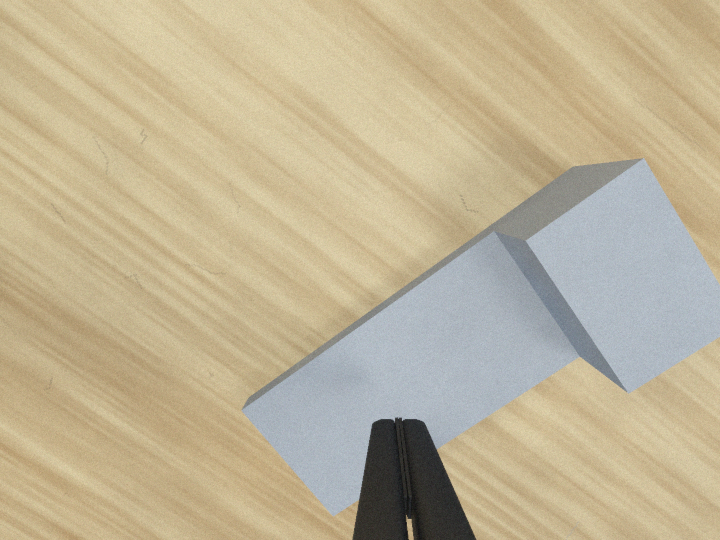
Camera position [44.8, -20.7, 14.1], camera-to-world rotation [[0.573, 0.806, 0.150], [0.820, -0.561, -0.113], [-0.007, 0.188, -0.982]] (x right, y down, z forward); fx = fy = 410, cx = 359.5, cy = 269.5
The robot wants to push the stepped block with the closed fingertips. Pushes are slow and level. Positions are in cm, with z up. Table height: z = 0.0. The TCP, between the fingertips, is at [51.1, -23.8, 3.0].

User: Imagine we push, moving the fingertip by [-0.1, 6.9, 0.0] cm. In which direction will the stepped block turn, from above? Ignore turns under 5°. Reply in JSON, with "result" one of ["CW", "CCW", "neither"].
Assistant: {"result": "neither"}
